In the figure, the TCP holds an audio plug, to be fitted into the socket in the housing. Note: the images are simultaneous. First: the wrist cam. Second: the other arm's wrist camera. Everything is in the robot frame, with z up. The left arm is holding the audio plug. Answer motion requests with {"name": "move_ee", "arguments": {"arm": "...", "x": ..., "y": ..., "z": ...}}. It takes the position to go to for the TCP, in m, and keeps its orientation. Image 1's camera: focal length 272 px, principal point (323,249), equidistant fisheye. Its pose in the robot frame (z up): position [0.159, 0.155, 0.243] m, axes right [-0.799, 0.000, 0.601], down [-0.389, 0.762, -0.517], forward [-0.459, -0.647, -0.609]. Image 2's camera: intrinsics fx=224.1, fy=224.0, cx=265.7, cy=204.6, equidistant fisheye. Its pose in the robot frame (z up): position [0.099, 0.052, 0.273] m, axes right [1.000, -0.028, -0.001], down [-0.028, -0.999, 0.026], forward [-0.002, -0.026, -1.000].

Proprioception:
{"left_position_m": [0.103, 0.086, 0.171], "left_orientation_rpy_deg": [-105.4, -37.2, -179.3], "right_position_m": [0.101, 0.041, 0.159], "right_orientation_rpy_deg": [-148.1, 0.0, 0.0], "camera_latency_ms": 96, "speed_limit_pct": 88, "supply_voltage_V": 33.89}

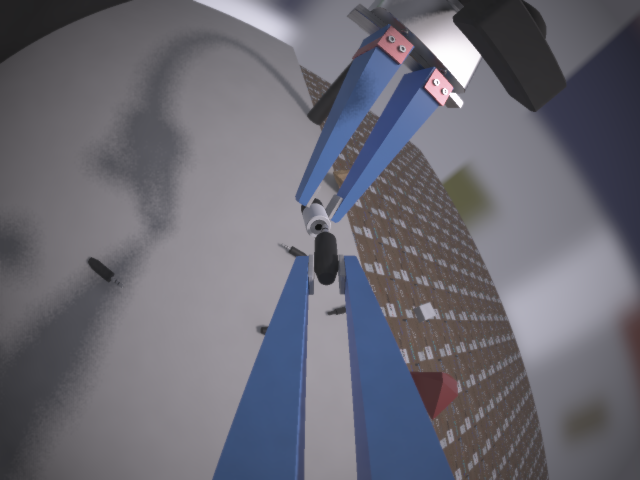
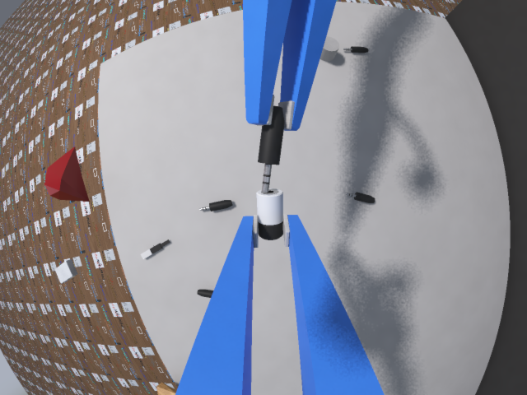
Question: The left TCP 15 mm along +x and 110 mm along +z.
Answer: {"name": "move_ee", "arguments": {"arm": "left", "x": 0.118, "y": 0.086, "z": 0.281}}
